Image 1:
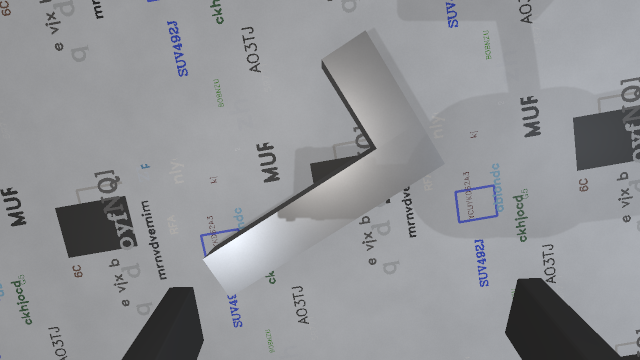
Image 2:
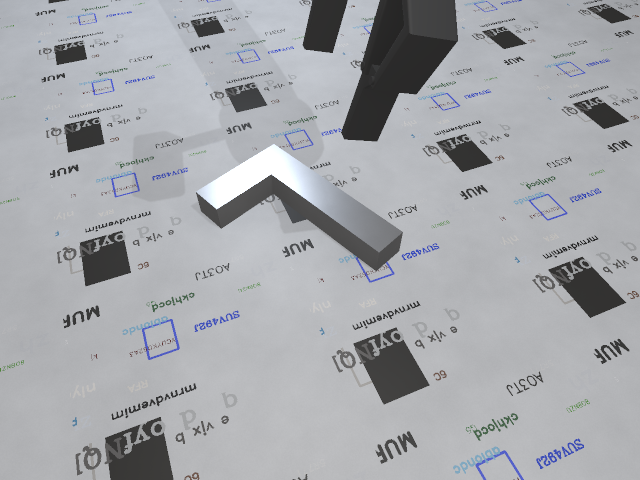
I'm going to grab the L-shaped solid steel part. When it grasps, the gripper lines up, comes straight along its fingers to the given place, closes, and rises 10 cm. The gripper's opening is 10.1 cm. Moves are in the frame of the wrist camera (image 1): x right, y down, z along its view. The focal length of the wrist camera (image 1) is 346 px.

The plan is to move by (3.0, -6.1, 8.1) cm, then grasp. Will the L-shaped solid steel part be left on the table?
Yes

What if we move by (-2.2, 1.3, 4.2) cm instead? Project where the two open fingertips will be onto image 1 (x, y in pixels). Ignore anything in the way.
(183, 306) and (409, 300)

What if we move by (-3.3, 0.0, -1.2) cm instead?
(69, 331) and (419, 322)

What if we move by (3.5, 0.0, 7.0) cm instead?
(311, 263) and (503, 258)
